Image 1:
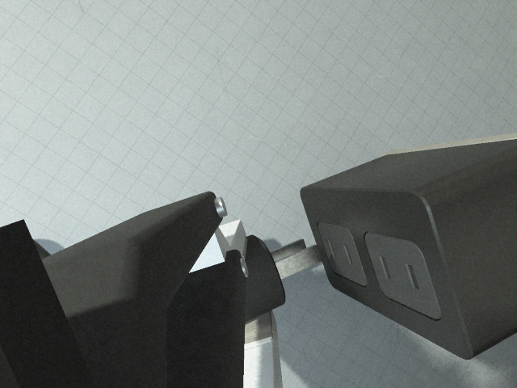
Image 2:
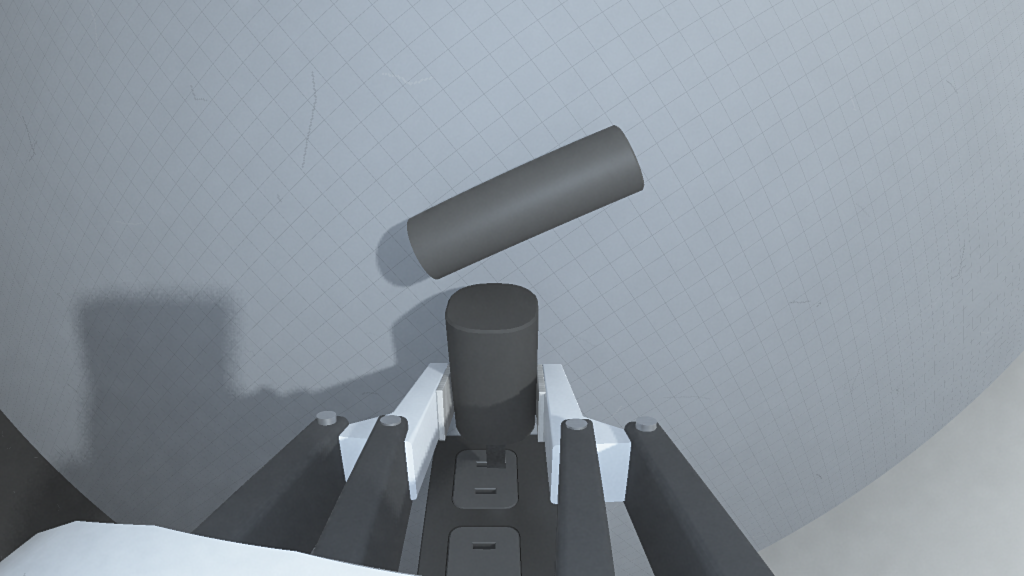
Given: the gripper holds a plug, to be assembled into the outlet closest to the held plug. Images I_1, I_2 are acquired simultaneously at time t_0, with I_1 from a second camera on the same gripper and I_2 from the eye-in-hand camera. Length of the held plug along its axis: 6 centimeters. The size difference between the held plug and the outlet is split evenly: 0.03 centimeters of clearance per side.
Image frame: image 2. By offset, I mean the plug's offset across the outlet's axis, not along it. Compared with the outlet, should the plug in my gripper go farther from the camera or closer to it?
It should go closer to the camera.
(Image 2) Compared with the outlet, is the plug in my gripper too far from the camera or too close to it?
It's too far from the camera.
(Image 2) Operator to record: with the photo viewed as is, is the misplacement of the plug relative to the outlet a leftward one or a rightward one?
Rightward
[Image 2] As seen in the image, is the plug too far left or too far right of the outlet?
Too far right
